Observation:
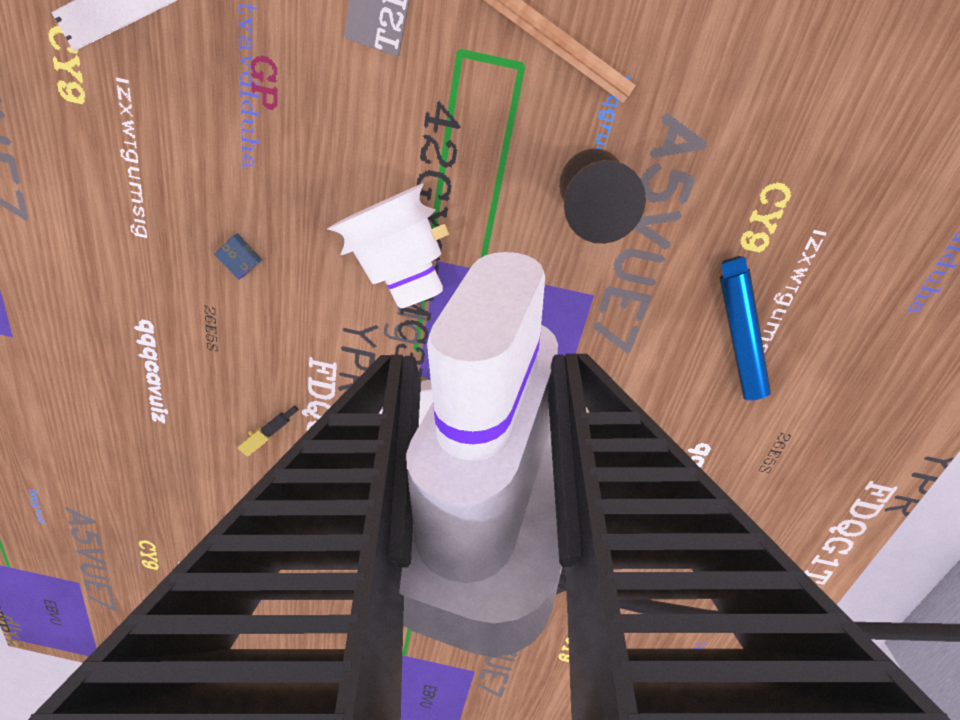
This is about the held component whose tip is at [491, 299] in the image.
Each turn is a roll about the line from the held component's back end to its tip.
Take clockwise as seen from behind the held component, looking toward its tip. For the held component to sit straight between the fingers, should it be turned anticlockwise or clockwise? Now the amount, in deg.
clockwise, 18.5°
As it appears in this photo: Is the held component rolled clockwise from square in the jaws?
yes
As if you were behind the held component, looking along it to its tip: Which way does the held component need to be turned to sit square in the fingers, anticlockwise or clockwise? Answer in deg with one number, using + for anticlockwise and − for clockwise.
-18.5
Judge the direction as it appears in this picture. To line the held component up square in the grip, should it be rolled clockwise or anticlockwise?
anticlockwise
